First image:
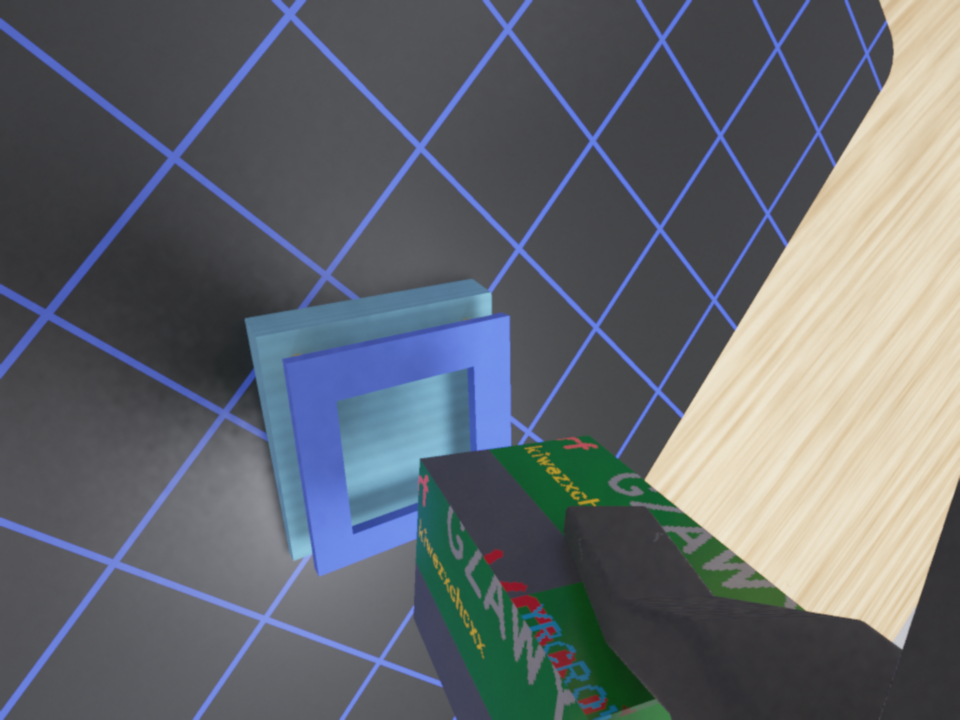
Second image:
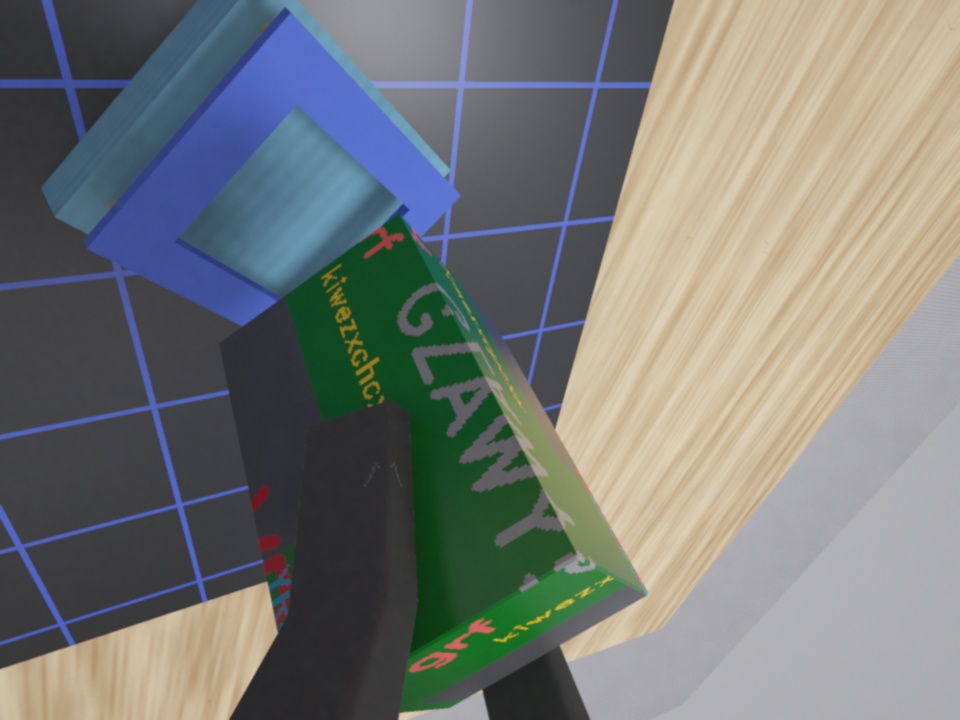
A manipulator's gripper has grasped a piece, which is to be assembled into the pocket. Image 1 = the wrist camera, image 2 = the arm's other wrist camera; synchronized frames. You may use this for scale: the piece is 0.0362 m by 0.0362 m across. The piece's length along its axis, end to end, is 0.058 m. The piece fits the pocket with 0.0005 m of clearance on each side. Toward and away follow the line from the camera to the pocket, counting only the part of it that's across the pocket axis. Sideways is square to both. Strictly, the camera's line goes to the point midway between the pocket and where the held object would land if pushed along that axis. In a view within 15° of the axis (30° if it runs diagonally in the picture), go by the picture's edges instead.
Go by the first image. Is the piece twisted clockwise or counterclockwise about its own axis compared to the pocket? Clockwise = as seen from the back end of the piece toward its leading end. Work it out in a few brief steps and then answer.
Across its leading end, its midline runs from [415, 541] to [577, 510]
Matched to the pocket, that would run from [415, 549] to [578, 503]
So it's rolled about 6° clockwise
Answer: Clockwise

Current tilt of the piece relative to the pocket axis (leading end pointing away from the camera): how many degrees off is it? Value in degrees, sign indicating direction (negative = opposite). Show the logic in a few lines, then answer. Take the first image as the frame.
If it were straight, the piece would be seen about 47° from end-on
It's seen about 43° from end-on
Its back end leans 47 - 43 = 4° towards the camera, so its leading end points away from the camera
Answer: 4

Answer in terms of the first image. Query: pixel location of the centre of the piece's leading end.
[501, 525]

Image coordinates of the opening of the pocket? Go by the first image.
[414, 449]

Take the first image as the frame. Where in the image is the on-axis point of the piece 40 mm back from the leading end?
[613, 676]

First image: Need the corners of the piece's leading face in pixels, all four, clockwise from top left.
[419, 457], [588, 434], [568, 580], [412, 616]

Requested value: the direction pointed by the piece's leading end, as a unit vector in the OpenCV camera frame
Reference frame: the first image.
[-0.39, -0.33, 0.86]

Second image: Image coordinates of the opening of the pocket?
[302, 224]

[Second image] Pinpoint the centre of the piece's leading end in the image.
[370, 330]

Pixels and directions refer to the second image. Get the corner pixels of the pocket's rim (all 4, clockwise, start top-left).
[296, 104], [409, 209], [306, 317], [174, 242]

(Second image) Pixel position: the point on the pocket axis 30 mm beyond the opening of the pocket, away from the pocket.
[353, 301]

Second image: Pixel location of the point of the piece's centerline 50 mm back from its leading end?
[474, 588]

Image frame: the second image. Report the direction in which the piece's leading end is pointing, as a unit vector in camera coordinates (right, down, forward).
[-0.38, -0.73, 0.57]

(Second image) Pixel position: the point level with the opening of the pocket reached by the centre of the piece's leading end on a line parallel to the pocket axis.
[299, 221]

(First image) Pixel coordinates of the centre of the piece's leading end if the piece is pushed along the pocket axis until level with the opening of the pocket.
[414, 445]
